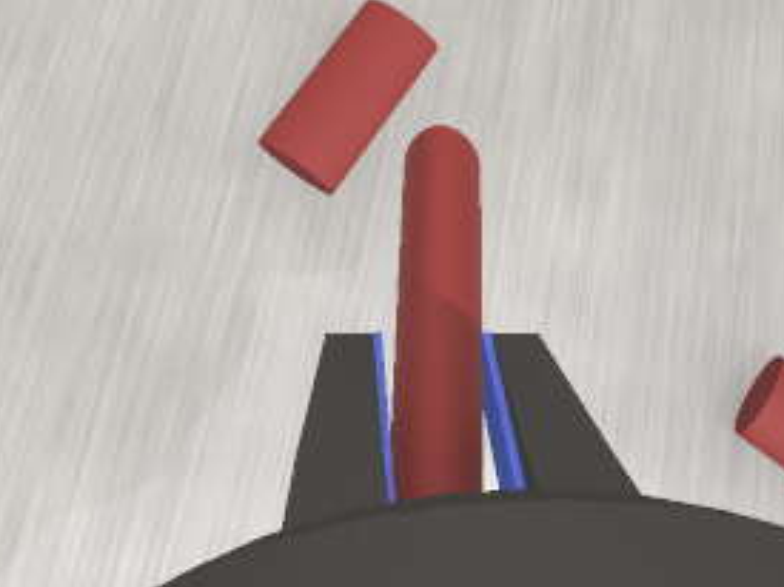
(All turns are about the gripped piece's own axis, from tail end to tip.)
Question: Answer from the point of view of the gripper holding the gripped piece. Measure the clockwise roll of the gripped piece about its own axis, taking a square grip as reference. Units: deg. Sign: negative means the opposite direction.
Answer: -8
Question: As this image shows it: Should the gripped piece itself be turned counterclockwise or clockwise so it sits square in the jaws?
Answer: Clockwise
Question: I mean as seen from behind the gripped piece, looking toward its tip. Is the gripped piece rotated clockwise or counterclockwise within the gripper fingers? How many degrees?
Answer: Counterclockwise, 8 deg
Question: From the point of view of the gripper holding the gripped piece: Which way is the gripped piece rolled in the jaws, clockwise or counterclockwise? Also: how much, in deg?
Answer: Counterclockwise, 8 deg
